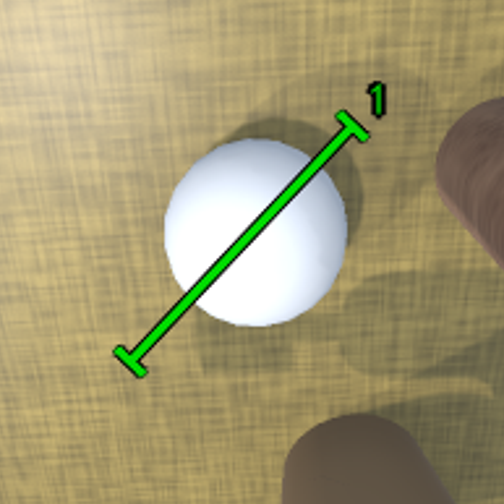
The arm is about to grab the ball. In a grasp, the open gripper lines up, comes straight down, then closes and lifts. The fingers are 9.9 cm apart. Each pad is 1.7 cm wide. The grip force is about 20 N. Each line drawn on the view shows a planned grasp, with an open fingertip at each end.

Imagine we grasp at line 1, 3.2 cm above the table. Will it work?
Yes
